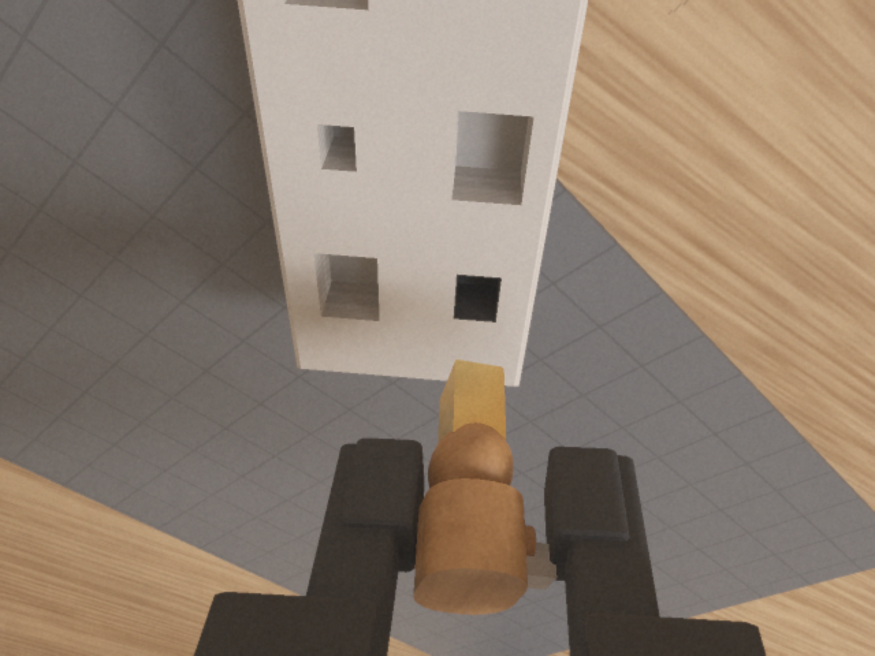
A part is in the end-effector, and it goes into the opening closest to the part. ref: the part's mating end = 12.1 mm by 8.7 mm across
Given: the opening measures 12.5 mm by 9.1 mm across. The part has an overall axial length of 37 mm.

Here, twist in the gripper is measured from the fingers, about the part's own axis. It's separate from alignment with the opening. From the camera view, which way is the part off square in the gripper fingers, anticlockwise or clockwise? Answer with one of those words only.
clockwise

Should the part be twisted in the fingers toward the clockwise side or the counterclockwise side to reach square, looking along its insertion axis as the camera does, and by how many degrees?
the counterclockwise side, 15 degrees

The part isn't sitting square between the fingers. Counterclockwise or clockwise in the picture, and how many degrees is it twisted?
Clockwise, 15°

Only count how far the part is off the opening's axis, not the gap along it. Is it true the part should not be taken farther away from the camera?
No

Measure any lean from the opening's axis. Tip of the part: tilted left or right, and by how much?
Left by 2°

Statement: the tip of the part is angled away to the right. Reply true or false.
false

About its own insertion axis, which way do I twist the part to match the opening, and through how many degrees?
Counterclockwise, through 11 degrees.

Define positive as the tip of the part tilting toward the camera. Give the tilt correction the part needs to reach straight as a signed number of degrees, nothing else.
-5

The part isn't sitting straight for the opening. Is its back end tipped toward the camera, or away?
Away

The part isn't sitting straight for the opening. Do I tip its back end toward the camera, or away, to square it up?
Toward
